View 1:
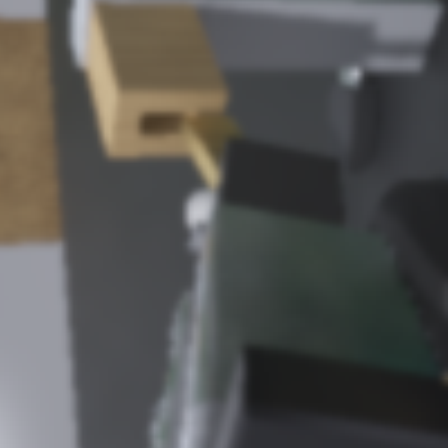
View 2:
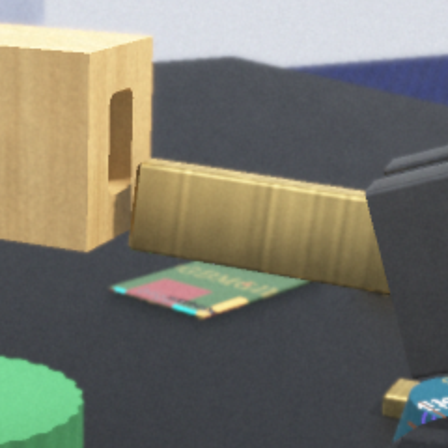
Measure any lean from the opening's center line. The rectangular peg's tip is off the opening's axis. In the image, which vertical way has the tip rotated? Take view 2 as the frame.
Up
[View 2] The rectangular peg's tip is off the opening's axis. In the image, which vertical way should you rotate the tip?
Down
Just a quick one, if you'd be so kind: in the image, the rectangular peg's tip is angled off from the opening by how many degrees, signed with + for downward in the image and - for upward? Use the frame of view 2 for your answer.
-2°
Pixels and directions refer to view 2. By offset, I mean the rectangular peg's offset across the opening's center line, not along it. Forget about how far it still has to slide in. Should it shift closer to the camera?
Yes
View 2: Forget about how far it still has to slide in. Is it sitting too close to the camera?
No
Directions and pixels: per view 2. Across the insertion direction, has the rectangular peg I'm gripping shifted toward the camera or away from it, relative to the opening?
It has shifted away from the camera.
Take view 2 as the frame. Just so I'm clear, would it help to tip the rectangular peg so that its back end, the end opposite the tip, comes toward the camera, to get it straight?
Yes
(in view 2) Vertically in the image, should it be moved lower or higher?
Higher
